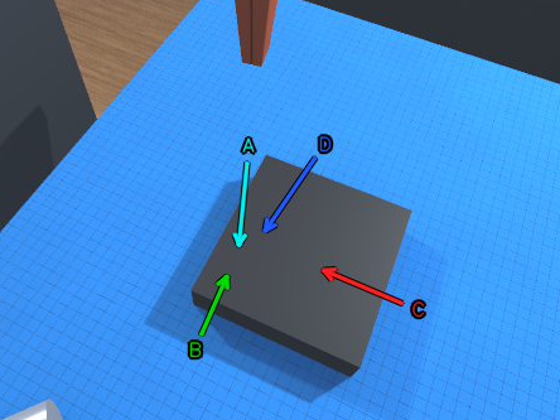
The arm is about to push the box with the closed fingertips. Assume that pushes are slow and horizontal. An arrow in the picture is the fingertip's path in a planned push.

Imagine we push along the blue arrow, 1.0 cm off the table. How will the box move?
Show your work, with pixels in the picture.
The push goes from [314, 158] to [265, 230].
In the picture, it goes mostly down.
The center of mass is at [304, 256].
The push's line passes left of the center of mass.
Pushing down, left of the center of mass, turns it counterclockwise.
Answer: It slides, and turns counterclockwise by about 30° (seen from above).
